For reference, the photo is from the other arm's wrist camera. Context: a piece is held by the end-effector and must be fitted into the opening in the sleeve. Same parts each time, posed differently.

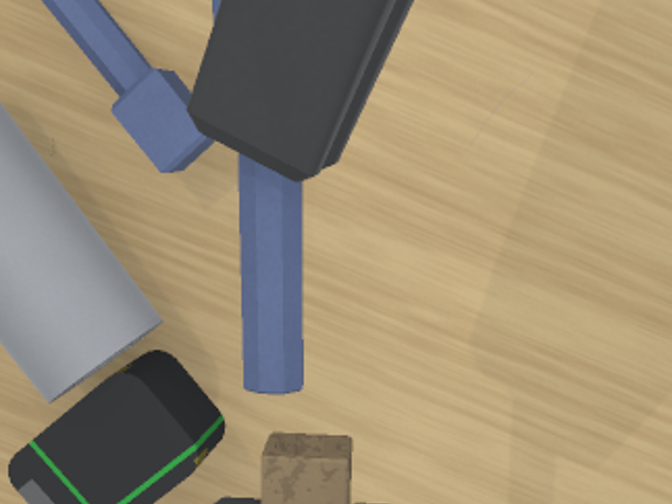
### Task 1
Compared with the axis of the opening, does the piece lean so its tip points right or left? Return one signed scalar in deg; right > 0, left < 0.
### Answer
1
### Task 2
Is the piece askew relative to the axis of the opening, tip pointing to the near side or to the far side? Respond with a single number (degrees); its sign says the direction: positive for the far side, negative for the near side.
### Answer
-2
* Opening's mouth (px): [308, 445]
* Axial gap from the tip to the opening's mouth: 0.8 cm

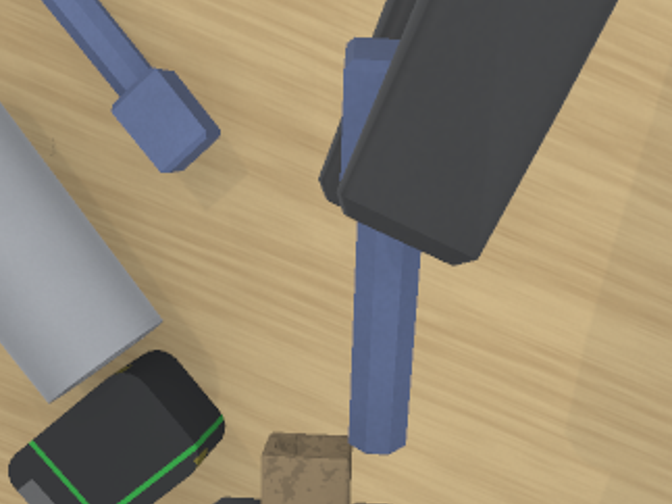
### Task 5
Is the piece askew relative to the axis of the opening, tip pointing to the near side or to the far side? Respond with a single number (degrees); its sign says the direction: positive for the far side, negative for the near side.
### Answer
16
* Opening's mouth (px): [308, 445]
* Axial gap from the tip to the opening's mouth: 0.1 cm

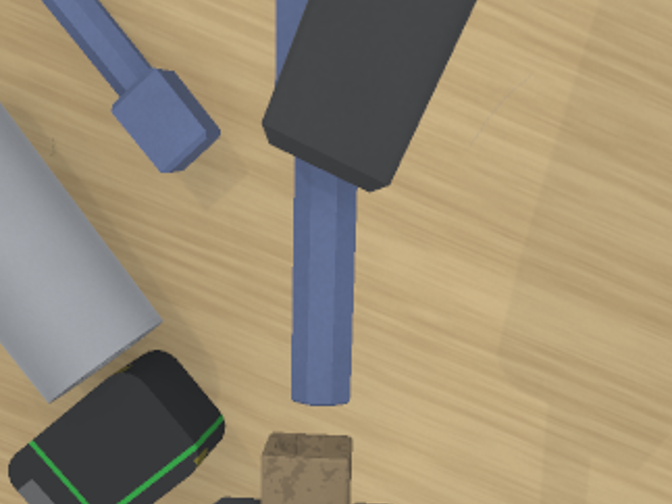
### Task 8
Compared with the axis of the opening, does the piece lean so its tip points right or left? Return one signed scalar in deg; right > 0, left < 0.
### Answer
0
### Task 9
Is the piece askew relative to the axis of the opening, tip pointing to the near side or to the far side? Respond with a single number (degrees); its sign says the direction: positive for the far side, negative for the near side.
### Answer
-3
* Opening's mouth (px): [308, 445]
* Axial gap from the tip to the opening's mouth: 0.7 cm

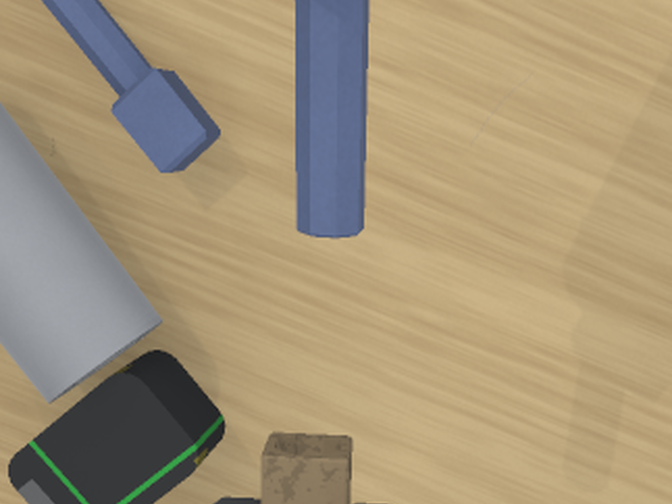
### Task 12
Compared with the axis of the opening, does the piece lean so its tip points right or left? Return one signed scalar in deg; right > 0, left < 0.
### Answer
1
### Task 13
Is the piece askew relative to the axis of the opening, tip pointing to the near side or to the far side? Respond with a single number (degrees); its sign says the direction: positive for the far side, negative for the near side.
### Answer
5
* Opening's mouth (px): [308, 445]
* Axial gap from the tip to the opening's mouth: 3.0 cm

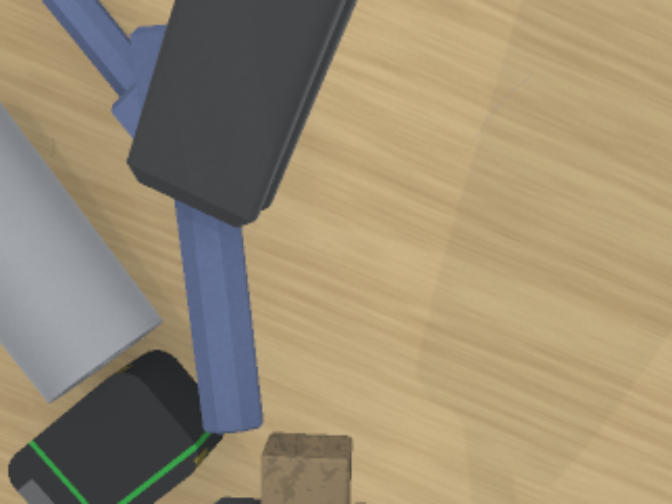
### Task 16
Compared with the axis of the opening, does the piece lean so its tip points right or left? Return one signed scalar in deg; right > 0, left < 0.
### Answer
7
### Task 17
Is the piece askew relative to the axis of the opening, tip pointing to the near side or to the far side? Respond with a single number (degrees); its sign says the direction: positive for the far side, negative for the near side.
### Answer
-7
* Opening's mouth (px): [308, 445]
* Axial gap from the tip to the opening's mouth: 0.2 cm
